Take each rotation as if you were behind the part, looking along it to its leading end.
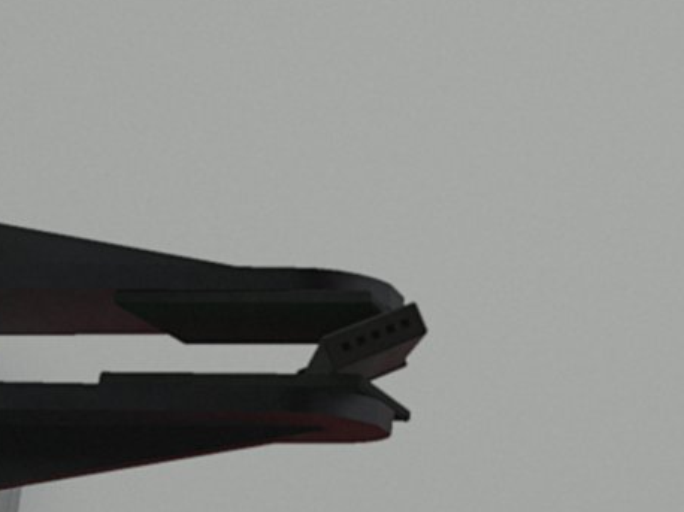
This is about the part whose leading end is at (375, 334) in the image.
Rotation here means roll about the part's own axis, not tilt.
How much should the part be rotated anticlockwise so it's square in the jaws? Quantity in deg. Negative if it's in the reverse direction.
28
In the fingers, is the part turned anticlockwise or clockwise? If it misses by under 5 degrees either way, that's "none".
clockwise
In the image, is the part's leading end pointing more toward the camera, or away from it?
toward
